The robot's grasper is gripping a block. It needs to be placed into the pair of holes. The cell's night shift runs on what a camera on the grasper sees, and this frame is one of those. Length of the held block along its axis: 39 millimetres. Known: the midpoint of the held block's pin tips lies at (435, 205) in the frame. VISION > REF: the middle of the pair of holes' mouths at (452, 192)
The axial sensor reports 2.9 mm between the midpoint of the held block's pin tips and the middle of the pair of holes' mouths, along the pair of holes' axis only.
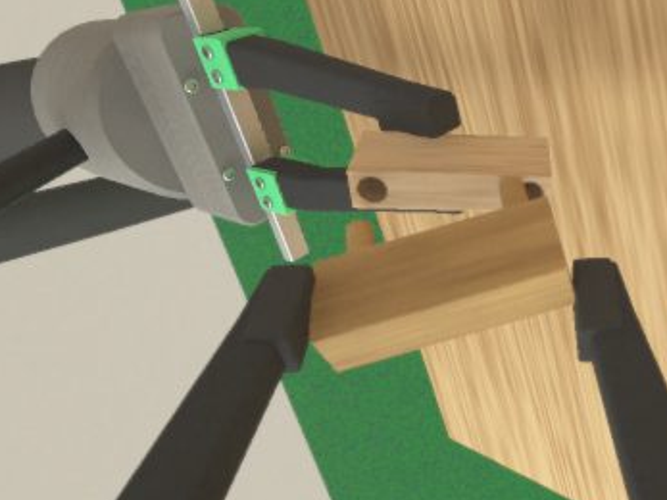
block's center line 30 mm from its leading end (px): (445, 291)
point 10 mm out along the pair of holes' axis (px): (449, 213)
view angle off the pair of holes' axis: 32°
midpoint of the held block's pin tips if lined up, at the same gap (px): (451, 198)
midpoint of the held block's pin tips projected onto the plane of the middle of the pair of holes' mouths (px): (436, 200)
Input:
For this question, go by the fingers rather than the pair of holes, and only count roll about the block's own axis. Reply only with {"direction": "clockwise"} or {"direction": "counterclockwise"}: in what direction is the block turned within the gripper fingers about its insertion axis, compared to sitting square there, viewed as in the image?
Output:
{"direction": "counterclockwise"}
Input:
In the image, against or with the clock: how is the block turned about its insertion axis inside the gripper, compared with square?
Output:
against the clock
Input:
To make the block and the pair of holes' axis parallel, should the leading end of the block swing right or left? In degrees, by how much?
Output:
right, 10°
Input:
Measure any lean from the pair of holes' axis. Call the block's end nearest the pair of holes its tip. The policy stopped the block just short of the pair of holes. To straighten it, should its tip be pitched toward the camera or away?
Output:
Its tip should be pitched away from the camera.
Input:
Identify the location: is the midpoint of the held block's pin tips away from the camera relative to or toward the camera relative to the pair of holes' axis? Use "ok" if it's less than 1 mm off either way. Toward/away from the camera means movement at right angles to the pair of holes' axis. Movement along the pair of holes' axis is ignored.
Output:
away
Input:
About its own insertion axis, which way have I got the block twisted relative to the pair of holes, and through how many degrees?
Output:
Counterclockwise, through 16 degrees.
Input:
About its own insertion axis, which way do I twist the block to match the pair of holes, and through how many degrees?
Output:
Clockwise, through 16 degrees.
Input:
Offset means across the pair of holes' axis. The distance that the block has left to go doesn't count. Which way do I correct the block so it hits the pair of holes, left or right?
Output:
right
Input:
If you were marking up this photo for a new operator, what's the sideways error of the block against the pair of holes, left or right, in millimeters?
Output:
Left, 3.7 mm
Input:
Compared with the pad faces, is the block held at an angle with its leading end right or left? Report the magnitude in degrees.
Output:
left, 8°
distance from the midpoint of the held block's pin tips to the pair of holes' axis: 4.9 mm
